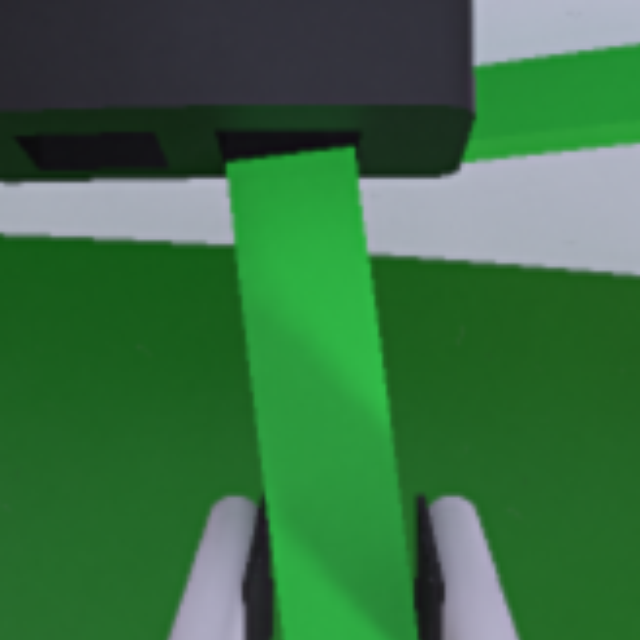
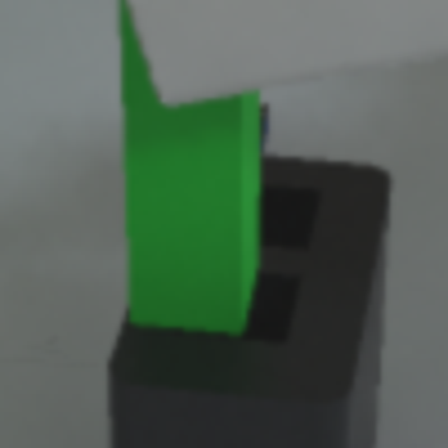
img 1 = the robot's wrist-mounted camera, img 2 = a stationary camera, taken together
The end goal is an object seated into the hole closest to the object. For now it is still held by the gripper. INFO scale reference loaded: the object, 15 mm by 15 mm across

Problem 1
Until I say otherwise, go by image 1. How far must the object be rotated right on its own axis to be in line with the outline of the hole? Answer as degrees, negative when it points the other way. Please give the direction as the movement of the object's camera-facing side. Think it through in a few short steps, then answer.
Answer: Across its leading end, its midline runs from (229, 177) to (353, 161)
Matched to the hole, that would run from (229, 177) to (353, 161)
So it's rolled about 0°
=> 0
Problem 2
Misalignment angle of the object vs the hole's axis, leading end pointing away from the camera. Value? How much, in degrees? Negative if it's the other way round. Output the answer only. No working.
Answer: 0
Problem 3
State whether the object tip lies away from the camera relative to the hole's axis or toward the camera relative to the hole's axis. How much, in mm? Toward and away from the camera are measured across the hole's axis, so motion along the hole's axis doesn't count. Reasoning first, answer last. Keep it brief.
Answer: Image 1: leading end at (291, 169), hole at (289, 149)
Image 2: leading end at (194, 293), hole at (233, 303)
Let g be the gap along the axis, d the offset away from image 1's camera, and s the offset to the right in image 1
s ≈ 0.3 mm
In image 1 it looks 2.5 mm out along the axis: 0.96 g + 0.27 d = 2.5
In image 2 it looks -5.3 mm across the axis (right is positive): -0.99 d - 0.17 s = -5.3
Solving: g = 1.1 mm, d = 5.3 mm
=> away, 5.3 mm
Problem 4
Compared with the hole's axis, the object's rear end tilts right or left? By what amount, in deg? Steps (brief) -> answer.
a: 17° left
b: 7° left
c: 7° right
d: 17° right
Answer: Leading end at (291, 169)
50 mm back along its center line: (343, 579)
If it were straight, that would be at (290, 582)
The difference has a component of 53.0 px right
At about 8.5 px/mm, that's 53.0 / 8.5 = 6.2 mm
Its rear end leans asin(6.2 / 50) = 7° that way, so its leading end points left
=> c
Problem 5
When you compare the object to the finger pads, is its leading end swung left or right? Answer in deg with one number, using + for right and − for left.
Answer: -7
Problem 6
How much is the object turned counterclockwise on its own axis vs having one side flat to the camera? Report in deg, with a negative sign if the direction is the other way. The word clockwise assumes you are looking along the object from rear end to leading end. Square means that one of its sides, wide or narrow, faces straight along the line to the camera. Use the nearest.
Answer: 0
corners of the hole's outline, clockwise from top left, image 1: (214, 130), (360, 129), (358, 166), (225, 167)
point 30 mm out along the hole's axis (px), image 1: (288, 400)
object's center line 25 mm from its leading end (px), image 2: (193, 145)
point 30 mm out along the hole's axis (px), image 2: (237, 108)
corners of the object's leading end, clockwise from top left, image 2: (149, 252), (258, 263), (242, 335), (129, 324)
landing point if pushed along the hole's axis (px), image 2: (194, 300)
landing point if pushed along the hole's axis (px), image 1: (291, 160)
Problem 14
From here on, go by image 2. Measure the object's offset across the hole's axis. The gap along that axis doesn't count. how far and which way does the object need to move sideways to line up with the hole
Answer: 5.3 mm right
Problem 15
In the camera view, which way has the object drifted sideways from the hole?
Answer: To the left
